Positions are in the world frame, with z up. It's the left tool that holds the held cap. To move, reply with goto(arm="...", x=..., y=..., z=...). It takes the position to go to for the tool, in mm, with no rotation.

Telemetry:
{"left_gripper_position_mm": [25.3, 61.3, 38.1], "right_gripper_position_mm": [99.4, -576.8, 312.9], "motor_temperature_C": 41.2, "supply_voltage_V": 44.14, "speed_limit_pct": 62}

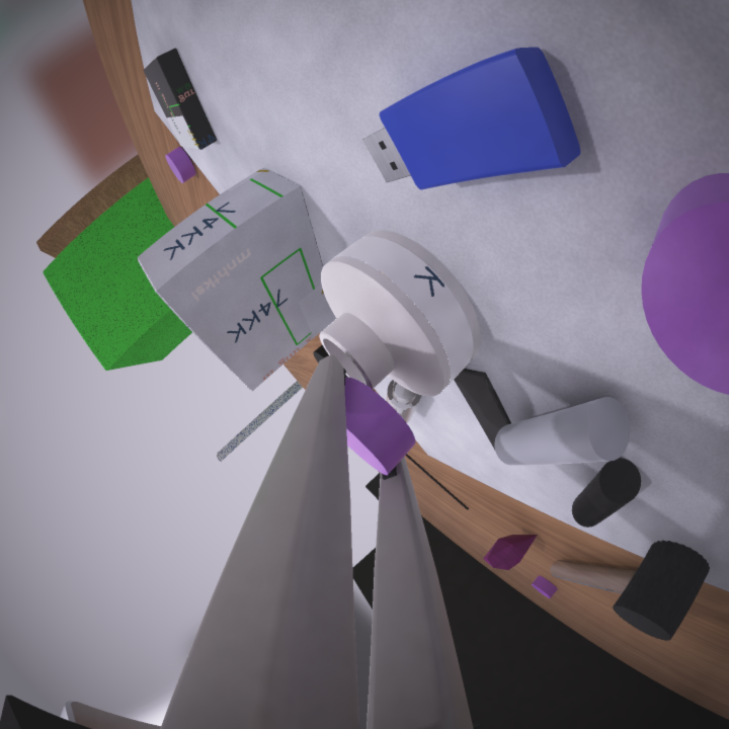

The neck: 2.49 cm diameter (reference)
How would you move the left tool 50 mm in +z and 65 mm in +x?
goto(arm="left", x=90.3, y=61.3, z=88.1)
